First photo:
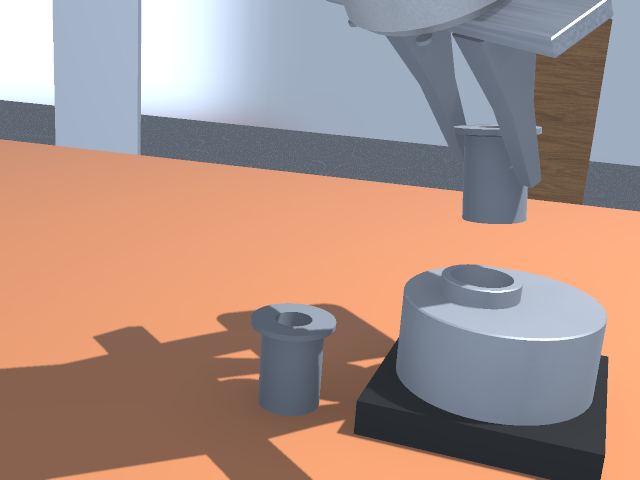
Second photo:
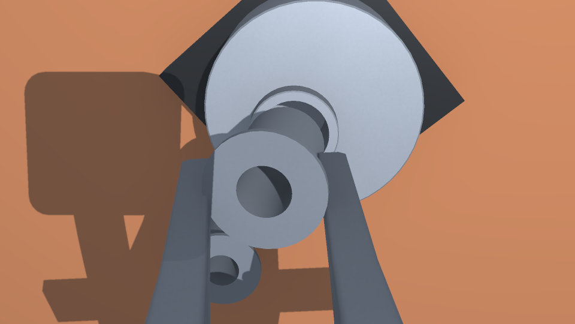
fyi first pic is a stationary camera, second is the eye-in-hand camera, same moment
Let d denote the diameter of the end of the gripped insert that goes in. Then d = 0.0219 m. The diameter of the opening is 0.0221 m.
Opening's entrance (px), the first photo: (482, 277)
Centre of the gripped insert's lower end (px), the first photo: (494, 218)
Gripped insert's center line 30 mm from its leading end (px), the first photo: (497, 132)
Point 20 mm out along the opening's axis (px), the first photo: (489, 222)
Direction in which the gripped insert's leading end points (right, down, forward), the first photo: [0.00, 0.98, 0.19]
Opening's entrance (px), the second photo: (293, 135)
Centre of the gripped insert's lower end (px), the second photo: (284, 144)
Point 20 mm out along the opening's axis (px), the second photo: (292, 158)
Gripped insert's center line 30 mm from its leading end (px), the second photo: (265, 189)
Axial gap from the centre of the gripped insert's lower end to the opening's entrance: 20 mm
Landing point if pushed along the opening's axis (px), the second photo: (286, 122)
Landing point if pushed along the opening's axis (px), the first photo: (486, 273)
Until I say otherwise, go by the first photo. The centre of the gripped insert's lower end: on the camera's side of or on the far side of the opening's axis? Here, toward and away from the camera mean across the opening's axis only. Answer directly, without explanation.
Far side
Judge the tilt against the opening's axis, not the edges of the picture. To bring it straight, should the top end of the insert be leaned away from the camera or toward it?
Lean it 5 degrees toward the camera.
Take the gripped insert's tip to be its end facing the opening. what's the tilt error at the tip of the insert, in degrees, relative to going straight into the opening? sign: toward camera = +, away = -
+5°
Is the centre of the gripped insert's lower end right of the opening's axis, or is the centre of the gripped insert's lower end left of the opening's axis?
Right
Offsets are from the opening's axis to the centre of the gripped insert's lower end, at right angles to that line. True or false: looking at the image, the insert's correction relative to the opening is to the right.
False
